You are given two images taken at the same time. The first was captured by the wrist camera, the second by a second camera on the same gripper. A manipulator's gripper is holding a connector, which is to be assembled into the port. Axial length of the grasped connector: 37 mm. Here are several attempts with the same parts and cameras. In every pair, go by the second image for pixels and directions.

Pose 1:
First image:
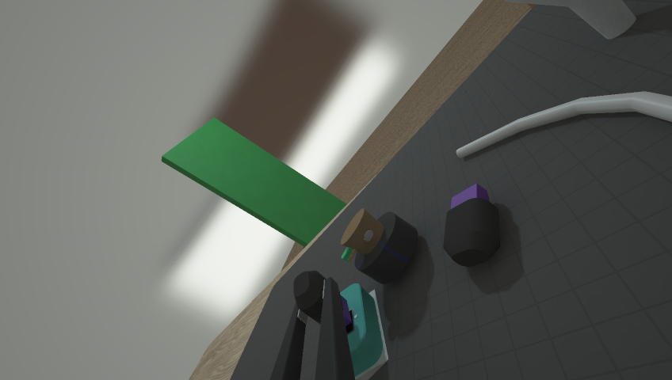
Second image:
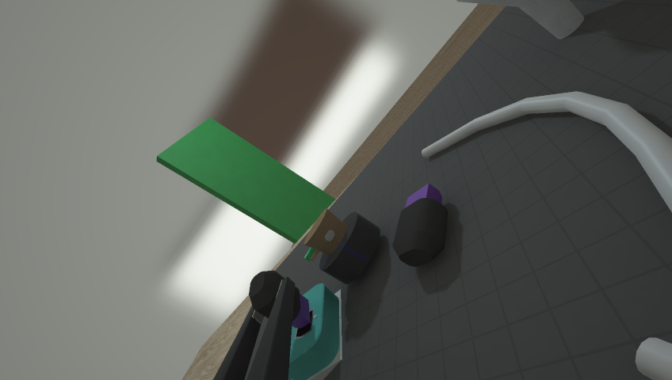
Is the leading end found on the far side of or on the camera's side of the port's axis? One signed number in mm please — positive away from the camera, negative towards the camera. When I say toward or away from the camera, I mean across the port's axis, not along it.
4.1

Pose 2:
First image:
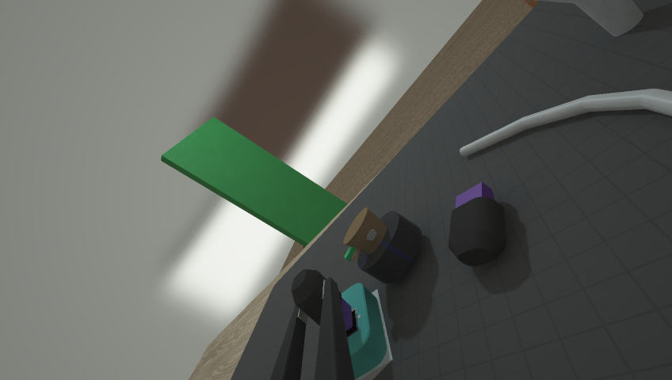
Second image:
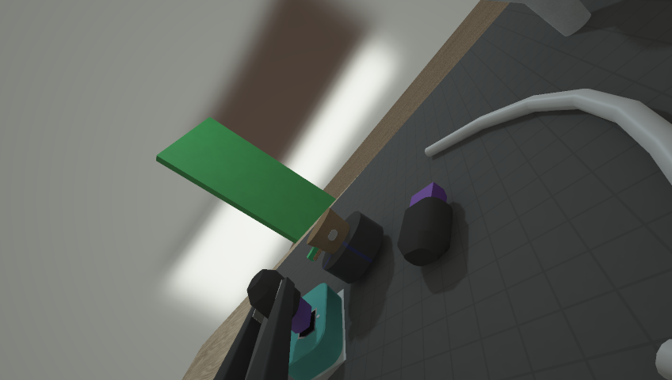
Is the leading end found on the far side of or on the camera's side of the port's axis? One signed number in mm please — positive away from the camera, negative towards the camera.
0.0

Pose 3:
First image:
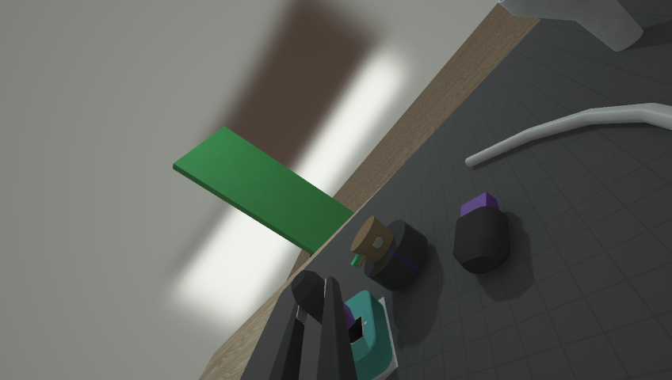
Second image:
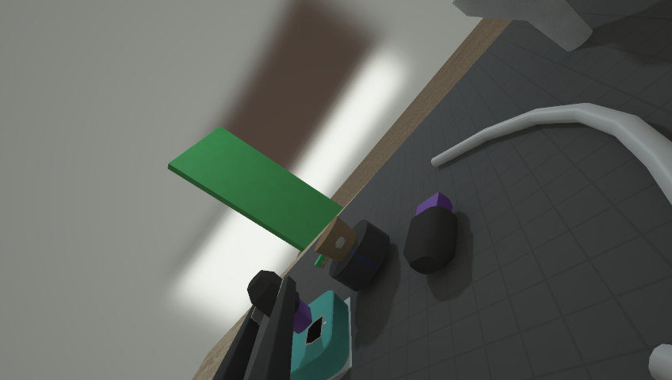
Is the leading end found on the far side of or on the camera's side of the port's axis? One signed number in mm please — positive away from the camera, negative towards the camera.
-2.8

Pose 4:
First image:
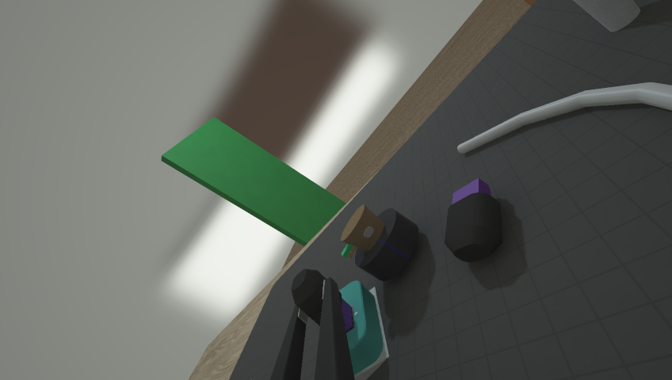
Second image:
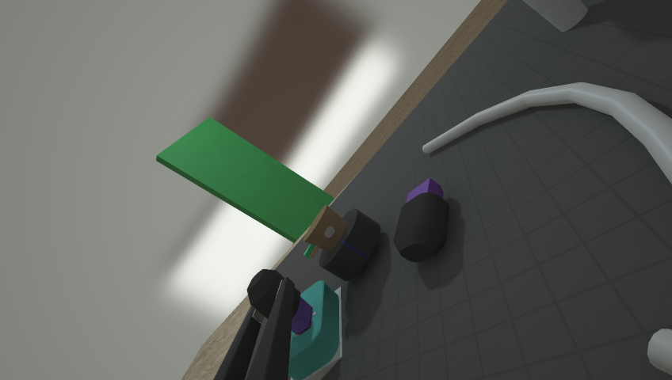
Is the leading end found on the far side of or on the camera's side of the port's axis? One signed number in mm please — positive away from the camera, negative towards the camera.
0.0

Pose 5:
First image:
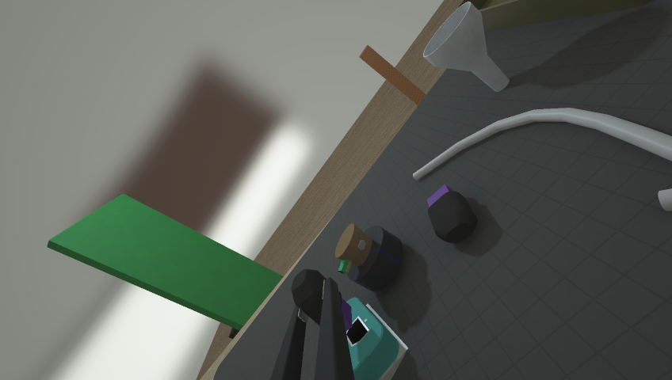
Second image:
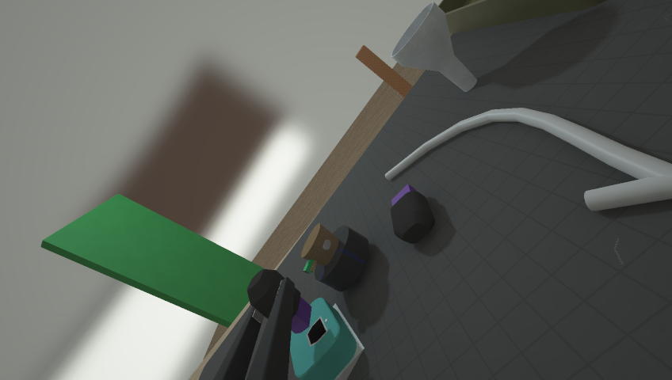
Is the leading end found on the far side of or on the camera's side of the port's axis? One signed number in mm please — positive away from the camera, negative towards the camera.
-1.6

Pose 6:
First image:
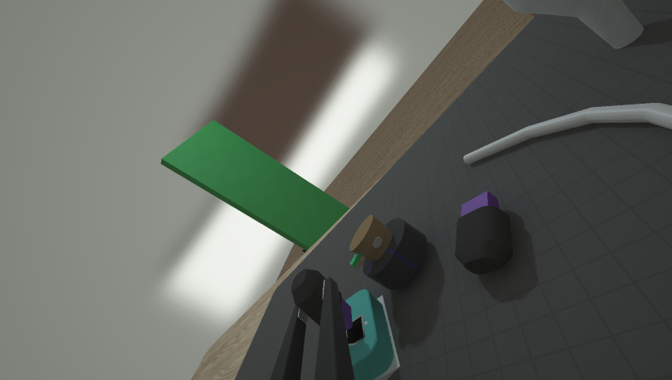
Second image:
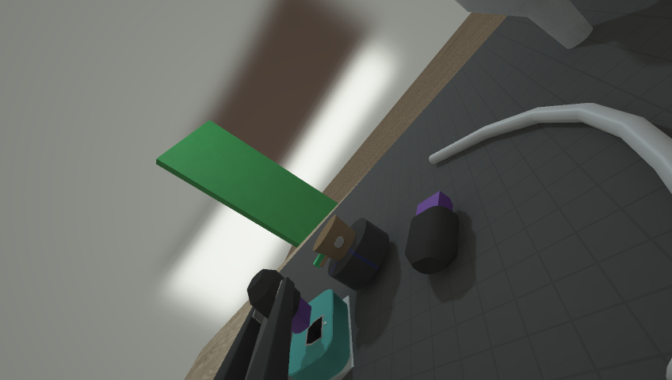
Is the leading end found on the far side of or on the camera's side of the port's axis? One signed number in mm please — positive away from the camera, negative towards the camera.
-0.1
